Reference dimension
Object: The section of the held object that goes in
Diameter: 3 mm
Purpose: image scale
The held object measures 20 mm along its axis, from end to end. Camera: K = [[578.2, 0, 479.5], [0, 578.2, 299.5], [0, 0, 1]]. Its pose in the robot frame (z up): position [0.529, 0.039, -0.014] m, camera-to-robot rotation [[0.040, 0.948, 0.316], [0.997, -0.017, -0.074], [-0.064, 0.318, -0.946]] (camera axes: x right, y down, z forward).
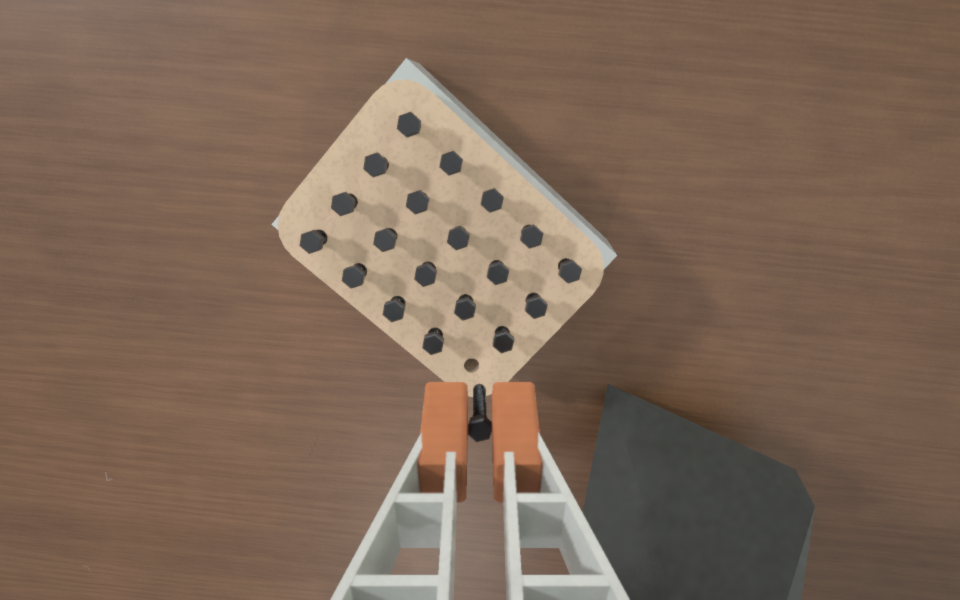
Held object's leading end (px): (479, 389)
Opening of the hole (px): (471, 365)
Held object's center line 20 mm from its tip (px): (479, 430)
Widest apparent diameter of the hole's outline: 15 px
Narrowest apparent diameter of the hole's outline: 14 px
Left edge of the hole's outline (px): (463, 365)
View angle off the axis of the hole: 20.6°
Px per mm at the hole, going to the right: 4.0
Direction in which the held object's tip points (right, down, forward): [-0.01, -0.26, 0.97]
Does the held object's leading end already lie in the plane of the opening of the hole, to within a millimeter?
No
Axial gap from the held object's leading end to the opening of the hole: 11.0 mm
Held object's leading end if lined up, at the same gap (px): (471, 382)
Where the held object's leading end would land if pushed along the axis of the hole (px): (479, 371)
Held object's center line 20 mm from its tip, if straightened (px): (479, 429)
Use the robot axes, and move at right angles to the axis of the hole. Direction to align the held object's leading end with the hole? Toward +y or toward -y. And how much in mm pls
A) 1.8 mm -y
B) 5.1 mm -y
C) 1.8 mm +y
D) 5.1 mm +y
A
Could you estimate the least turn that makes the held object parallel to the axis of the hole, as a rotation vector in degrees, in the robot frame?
[0, -1, 0]
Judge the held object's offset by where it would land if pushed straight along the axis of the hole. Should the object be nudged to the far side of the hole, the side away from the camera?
No
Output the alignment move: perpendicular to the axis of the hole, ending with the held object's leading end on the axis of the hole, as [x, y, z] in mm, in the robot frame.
[-1.8, -1.8, 0.0]
